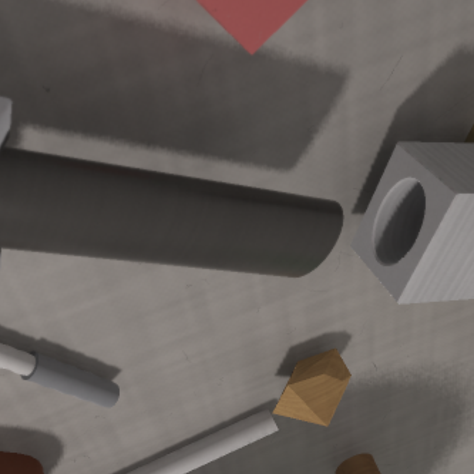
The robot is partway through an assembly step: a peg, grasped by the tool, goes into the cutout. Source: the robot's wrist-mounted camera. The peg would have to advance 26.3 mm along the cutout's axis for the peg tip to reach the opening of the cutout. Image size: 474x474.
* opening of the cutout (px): (397,222)
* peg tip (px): (312,240)
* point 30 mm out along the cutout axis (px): (288,225)
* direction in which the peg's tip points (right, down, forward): [0.92, 0.13, 0.38]
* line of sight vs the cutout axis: 49°
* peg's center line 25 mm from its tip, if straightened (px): (211,243)
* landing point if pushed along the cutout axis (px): (408,236)
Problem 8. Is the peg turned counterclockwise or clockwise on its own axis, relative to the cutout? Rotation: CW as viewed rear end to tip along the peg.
clockwise
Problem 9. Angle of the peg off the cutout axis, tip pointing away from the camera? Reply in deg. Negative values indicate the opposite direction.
+6
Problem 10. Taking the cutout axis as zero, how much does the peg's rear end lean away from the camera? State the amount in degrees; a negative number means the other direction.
-6
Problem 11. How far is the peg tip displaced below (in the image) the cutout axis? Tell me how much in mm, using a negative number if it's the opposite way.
+3.4
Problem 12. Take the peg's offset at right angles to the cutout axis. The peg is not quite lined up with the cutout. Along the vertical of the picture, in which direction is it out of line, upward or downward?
Downward
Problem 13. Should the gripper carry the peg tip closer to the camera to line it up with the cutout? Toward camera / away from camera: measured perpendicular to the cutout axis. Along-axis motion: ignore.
no
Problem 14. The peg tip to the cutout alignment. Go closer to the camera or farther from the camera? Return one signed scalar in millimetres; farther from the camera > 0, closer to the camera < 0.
+3.6
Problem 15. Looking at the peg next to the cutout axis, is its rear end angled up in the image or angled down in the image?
up
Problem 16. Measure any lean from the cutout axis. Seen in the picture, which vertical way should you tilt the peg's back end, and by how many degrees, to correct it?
Down, 8°
